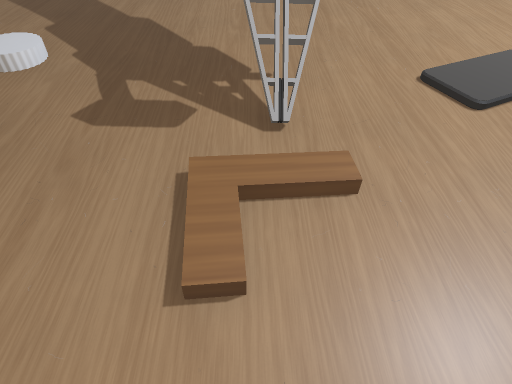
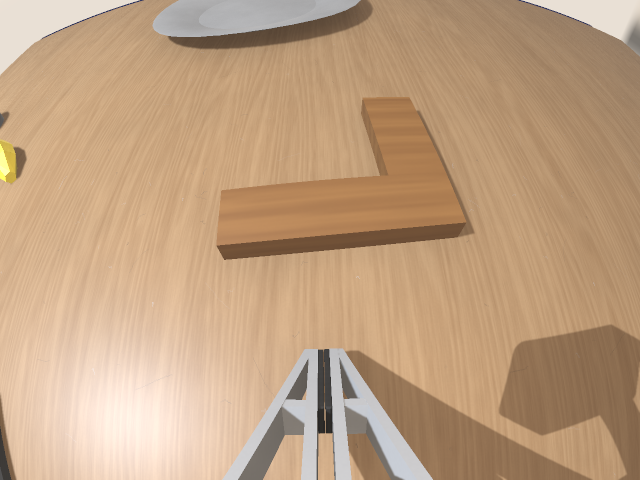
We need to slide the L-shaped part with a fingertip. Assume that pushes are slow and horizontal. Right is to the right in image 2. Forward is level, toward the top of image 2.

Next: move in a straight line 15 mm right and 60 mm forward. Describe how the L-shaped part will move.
It slides along with almost no turn.

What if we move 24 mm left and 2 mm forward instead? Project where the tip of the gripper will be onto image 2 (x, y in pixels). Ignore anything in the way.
(252, 353)
